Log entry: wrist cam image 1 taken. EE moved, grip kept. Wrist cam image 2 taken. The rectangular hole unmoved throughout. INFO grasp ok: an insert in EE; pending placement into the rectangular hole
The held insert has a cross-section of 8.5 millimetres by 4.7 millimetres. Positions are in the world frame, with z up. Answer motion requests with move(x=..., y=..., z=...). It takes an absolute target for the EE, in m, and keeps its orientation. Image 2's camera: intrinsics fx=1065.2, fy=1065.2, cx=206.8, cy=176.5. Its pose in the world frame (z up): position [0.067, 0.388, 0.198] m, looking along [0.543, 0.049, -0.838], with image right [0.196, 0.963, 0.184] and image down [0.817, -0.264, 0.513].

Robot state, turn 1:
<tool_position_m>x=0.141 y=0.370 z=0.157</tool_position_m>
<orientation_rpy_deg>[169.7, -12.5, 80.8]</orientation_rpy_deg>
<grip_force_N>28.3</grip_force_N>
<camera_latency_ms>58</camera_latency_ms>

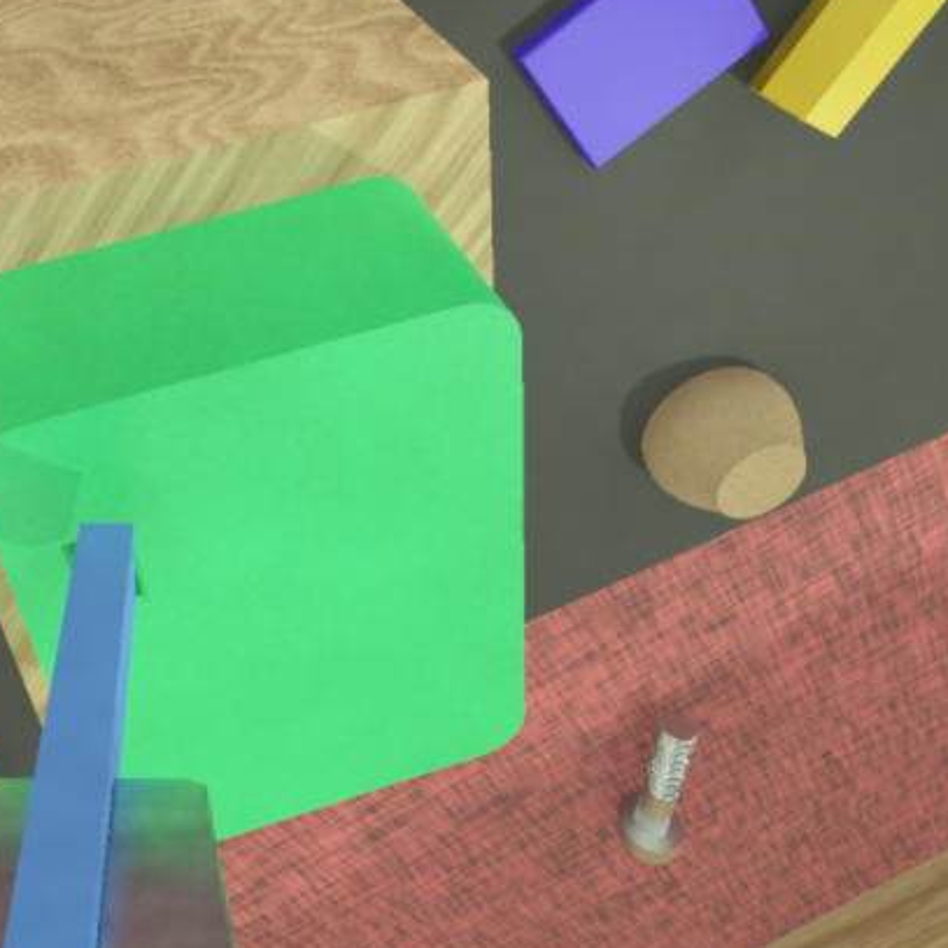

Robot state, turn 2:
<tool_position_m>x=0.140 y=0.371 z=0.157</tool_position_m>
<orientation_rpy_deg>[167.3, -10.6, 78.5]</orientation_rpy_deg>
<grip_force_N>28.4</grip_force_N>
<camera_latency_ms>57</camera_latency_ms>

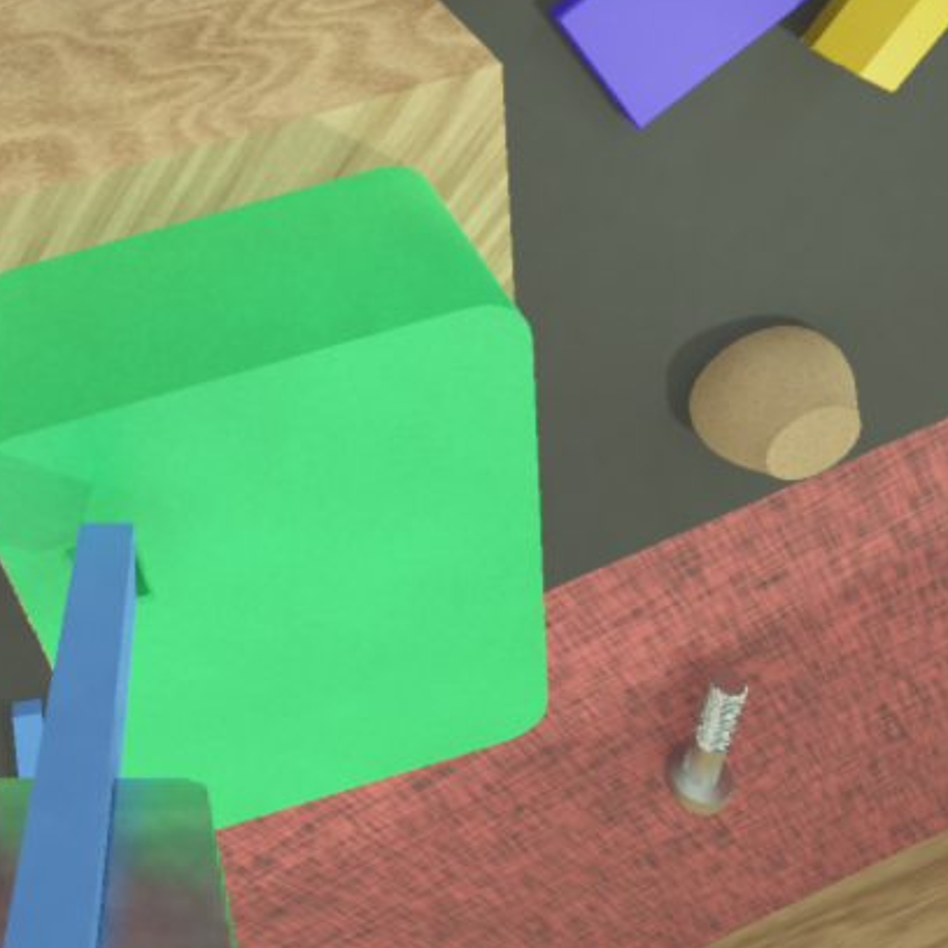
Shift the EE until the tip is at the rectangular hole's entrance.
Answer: move(x=0.146, y=0.370, z=0.153)
